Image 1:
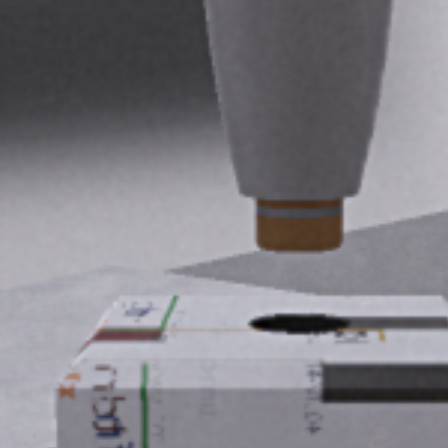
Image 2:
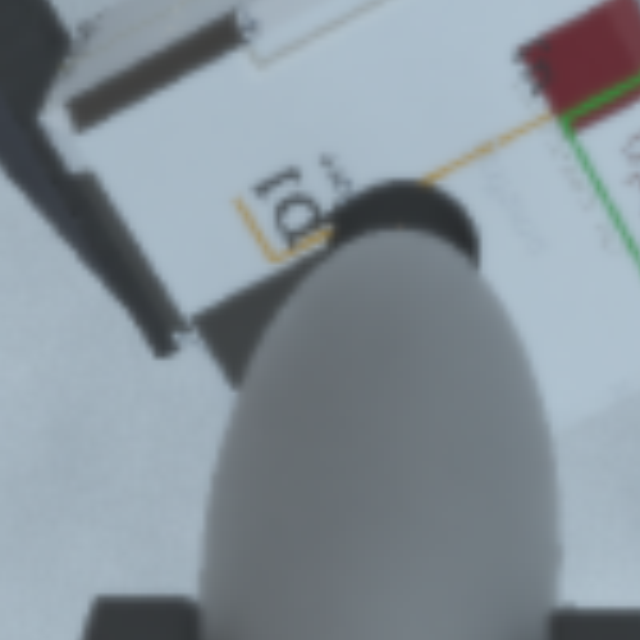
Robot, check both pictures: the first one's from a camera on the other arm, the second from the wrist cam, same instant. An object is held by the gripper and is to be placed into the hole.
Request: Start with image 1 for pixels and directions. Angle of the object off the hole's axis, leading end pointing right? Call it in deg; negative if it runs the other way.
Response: 0
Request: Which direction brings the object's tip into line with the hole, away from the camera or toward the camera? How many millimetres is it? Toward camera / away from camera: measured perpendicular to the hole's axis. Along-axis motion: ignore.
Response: Away, 0.2 mm
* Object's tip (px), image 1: (299, 246)
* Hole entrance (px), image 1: (299, 323)
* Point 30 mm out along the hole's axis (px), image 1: (299, 38)
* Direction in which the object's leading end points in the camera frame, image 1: [0.00, 0.97, 0.25]
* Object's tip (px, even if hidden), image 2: (400, 289)
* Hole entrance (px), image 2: (403, 252)
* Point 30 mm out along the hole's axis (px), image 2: (393, 406)
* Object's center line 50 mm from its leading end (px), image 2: (379, 590)
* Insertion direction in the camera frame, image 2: [0.03, -0.40, 0.92]
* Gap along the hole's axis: 8.4 mm
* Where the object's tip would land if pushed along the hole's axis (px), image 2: (402, 250)
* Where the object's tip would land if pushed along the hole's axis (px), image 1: (299, 323)
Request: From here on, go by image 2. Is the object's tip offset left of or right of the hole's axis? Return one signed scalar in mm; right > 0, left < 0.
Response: -0.1
